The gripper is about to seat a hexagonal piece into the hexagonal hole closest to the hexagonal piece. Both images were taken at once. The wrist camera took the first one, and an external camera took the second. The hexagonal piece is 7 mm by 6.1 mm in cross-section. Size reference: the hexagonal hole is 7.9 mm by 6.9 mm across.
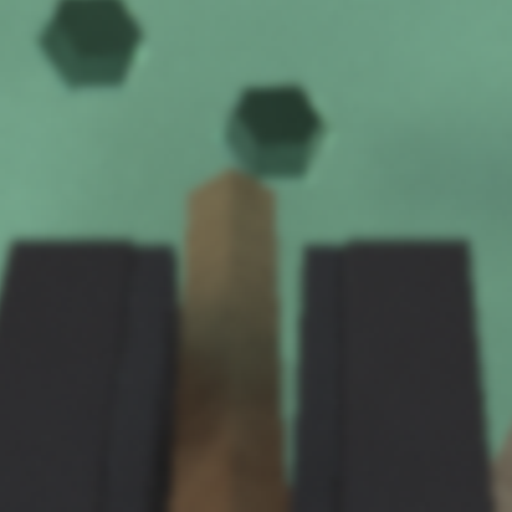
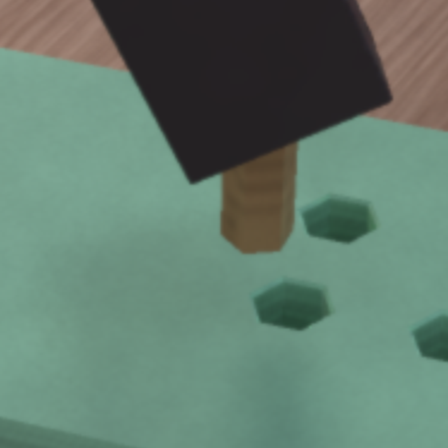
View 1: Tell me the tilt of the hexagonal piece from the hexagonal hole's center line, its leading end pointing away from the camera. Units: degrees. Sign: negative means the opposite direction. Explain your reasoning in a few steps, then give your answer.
Leading end at (231, 216)
30 mm back along its center line: (231, 434)
If it were straight, that would be at (188, 444)
The difference has a component of 16.3 px nearer to the camera
At about 17.16 px/mm, that's 16.3 / 17.16 = 0.9 mm
Its rear end leans asin(0.9 / 30) = 2° that way, so its leading end points further from the camera
=> +2

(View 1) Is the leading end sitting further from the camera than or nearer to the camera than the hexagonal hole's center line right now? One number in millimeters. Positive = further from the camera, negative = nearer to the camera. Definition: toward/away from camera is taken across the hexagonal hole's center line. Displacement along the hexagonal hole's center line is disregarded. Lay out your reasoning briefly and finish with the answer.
View 1: leading end at (231, 216), hexagonal hole at (275, 135)
View 2: leading end at (257, 232), hexagonal hole at (291, 303)
Let g be the gap along the axis, d the offset away from view 1's camera, and s the offset to the right in view 1
s ≈ -2.0 mm
In view 1 it looks 5.7 mm out along the axis: 0.38 g + 0.92 d + 0.01 s = 5.7
In view 2 it looks 6.7 mm out along the axis: 0.79 g + 0.01 d - 0.61 s = 6.7
Solving: g = 6.9 mm, d = 3.4 mm
=> +3.4

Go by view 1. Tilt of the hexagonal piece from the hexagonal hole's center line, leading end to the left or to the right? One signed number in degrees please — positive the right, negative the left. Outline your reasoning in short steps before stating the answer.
Leading end at (231, 216)
30 mm back along its center line: (231, 434)
If it were straight, that would be at (188, 444)
The difference has a component of 40.1 px to the right
At about 17.61 px/mm, that's 40.1 / 17.61 = 2.3 mm
Its rear end leans asin(2.3 / 30) = 4° that way, so its leading end points to the left
=> -4
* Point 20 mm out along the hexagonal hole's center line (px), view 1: (255, 260)
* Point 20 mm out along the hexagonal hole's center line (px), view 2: (293, 129)
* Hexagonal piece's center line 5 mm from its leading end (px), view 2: (258, 191)
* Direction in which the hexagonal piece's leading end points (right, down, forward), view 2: [-0.02, 0.73, 0.68]
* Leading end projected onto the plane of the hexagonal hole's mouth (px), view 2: (257, 289)
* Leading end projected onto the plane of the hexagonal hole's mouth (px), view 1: (239, 175)
